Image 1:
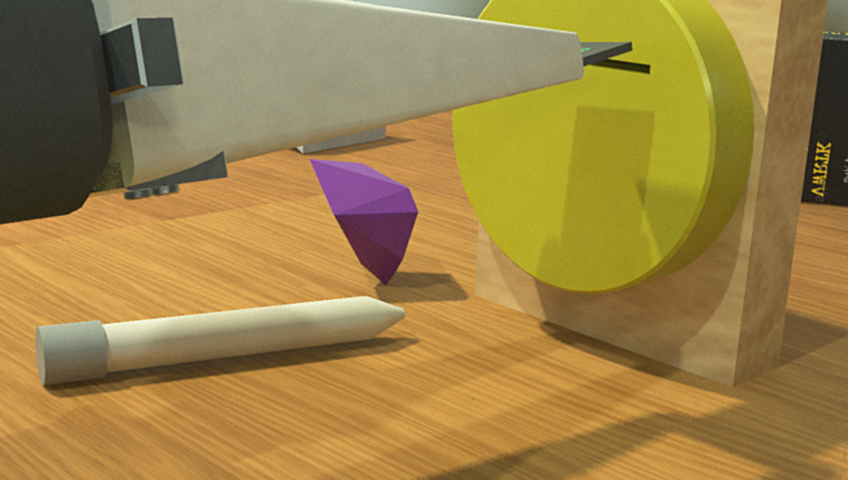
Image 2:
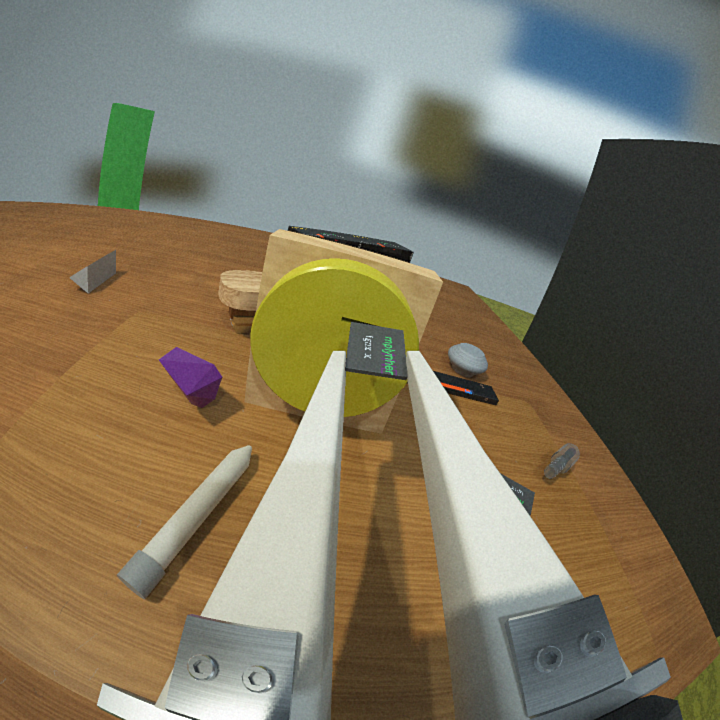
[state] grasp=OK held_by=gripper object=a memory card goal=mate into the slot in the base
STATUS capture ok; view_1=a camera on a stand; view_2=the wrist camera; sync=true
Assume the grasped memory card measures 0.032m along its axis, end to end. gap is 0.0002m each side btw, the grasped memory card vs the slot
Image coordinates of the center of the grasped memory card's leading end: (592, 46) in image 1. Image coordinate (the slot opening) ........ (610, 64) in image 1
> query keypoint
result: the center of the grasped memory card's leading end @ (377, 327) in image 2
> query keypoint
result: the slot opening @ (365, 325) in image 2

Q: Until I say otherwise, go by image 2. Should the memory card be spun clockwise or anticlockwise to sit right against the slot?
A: clockwise
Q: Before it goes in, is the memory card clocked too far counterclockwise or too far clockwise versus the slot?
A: counterclockwise
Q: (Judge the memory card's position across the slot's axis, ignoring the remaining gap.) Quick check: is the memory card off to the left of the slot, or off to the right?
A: It's off to the right.
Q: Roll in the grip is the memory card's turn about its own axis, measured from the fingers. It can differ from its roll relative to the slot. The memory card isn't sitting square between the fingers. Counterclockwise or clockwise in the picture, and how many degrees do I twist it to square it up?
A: Counterclockwise, 9°
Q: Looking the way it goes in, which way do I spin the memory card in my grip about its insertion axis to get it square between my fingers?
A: Counterclockwise
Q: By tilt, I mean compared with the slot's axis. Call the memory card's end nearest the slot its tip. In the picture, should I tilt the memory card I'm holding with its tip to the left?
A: Yes
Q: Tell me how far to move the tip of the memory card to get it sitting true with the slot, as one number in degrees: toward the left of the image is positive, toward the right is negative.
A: 3°
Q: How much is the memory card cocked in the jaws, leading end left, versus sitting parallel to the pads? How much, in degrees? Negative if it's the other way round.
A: -3
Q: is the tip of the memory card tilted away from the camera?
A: no
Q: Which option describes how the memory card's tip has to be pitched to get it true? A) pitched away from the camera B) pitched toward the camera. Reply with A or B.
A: A
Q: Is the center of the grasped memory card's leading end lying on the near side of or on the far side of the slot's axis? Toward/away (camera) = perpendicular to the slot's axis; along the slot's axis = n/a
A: near side
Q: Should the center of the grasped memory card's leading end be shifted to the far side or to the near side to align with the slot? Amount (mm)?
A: far side, 3.7 mm
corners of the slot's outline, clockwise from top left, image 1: (572, 53), (650, 64), (649, 75), (571, 63)
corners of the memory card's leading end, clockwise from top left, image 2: (351, 321), (403, 330), (402, 333), (350, 325)
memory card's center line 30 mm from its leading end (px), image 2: (376, 370)
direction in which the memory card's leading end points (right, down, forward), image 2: [0.05, -0.62, 0.78]
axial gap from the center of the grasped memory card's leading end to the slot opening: 12.3 mm
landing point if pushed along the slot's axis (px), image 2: (375, 317)
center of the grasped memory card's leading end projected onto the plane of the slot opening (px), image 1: (623, 44)
